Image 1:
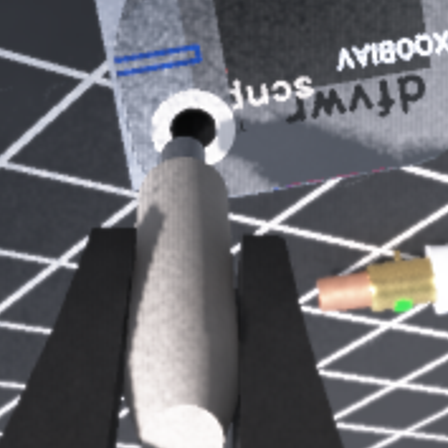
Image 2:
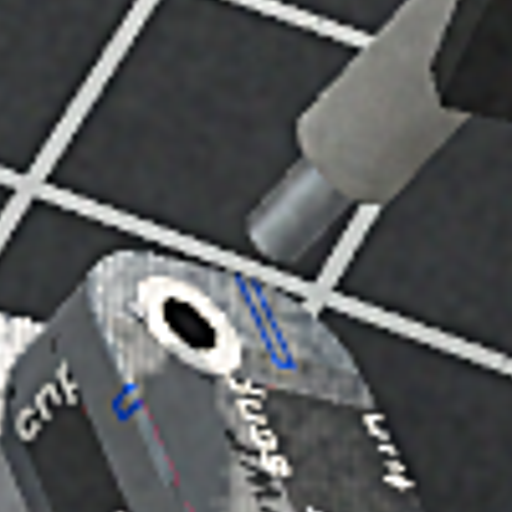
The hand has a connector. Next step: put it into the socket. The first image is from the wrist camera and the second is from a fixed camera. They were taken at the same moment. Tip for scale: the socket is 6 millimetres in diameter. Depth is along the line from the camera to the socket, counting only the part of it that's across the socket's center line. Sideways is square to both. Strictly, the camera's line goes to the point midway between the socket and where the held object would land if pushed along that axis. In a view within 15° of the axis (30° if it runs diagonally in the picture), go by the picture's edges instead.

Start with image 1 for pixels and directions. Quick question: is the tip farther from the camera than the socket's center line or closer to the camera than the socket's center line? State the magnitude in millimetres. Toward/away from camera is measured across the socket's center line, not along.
closer, 1 mm
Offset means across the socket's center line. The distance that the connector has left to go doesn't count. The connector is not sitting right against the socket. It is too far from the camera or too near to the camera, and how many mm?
Too near to the camera, by 1 mm.
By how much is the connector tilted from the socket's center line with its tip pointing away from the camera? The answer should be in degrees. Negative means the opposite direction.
0
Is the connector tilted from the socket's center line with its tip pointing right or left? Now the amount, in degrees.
left, 2 degrees
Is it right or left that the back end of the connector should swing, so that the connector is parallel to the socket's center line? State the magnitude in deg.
left, 2 degrees
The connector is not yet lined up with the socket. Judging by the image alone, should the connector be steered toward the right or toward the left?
Toward the right
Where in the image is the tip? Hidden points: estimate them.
[183, 154]
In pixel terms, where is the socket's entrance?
[193, 129]
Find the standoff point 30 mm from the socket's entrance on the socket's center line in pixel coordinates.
[184, 251]
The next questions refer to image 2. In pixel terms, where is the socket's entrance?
[189, 325]
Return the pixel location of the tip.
[268, 243]
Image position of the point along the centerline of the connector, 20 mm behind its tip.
[412, 87]
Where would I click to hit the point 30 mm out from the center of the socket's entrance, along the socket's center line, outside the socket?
[401, 83]
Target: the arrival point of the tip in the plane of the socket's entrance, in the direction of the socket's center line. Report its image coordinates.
[198, 322]
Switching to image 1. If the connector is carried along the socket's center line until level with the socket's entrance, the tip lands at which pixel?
[186, 120]
